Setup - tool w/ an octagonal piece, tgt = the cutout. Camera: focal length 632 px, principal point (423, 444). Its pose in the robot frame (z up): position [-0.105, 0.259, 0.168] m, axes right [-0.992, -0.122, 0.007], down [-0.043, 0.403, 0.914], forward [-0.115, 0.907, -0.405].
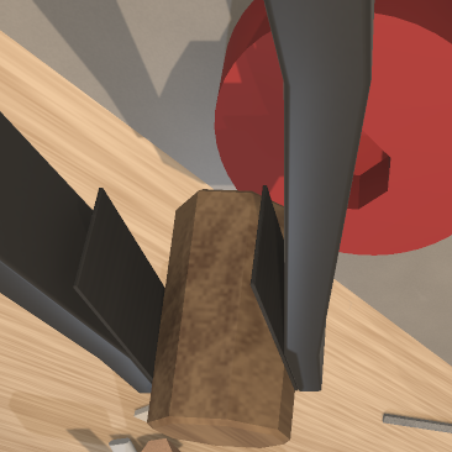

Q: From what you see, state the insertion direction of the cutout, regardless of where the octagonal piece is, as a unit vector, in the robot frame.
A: [0.00, 0.00, -1.00]

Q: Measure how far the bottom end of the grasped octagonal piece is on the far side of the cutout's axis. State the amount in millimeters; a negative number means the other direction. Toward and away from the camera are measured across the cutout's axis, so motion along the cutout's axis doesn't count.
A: -12.9

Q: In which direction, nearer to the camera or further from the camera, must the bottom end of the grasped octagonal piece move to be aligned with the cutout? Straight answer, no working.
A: further

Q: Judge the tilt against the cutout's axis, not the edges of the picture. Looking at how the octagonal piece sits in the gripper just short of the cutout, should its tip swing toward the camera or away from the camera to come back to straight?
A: Its tip should swing 14° away from the camera.

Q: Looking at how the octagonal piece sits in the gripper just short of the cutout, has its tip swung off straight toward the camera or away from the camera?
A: Its tip has swung 14° toward the camera.

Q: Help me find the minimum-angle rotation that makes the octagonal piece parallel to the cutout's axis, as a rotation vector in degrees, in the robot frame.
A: [14, -2, 0]

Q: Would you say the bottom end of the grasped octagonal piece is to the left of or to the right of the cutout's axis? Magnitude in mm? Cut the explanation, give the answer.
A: left, 22.6 mm

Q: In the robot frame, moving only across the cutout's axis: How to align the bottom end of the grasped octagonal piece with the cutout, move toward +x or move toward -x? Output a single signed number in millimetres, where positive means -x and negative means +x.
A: +20.7

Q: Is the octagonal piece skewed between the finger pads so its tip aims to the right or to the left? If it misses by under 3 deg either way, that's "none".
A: right

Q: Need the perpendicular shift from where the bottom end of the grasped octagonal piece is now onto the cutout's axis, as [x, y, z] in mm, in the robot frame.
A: [-20.7, 15.7, 0.0]

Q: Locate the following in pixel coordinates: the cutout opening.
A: (338, 170)

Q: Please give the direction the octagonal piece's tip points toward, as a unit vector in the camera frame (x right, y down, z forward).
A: [0.06, -0.98, 0.18]

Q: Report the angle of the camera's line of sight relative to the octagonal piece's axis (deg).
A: 62 deg

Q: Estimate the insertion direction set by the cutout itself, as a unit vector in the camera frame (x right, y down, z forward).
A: [-0.01, -0.91, 0.41]

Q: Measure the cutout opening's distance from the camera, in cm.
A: 20.3 cm

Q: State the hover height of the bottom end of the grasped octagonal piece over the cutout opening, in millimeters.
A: 36.4 mm

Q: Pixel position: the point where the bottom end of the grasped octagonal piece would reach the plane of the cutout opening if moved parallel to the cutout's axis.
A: (260, 115)

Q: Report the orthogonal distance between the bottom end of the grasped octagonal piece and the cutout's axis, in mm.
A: 26.0 mm
